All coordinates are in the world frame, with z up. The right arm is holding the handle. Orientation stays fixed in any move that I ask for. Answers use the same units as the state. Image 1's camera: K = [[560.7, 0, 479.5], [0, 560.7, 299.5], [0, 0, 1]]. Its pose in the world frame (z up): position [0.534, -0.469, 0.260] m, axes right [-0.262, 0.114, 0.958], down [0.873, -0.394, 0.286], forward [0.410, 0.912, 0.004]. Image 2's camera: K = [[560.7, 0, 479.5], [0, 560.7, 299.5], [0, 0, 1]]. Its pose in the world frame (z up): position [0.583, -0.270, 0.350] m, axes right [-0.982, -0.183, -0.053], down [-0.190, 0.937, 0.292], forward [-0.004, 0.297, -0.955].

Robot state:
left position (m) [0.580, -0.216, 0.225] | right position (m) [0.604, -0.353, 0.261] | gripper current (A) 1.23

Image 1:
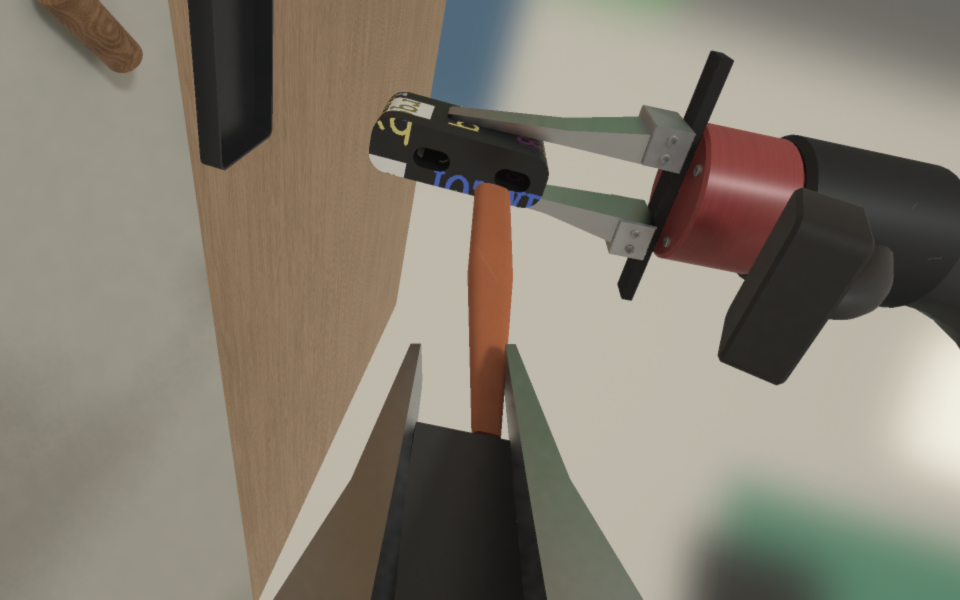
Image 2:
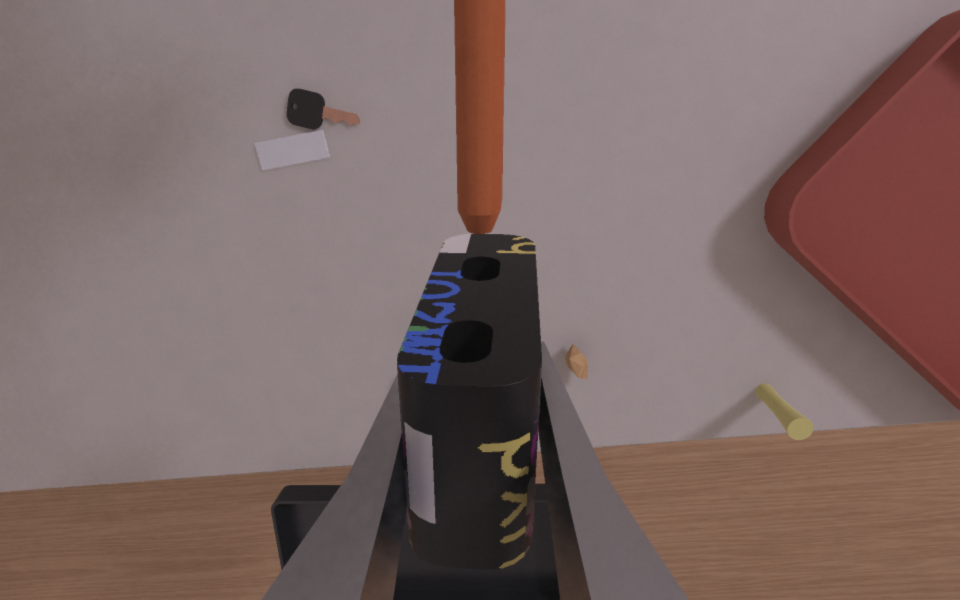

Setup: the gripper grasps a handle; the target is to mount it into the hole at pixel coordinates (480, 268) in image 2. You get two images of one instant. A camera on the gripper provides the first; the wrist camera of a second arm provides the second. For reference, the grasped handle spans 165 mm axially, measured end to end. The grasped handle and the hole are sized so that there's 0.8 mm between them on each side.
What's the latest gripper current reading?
1.23 A
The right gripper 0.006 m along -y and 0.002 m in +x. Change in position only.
[0.002, -0.006, 0.000]
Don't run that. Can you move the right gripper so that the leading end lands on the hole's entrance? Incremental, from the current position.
[-0.001, 0.014, -0.028]
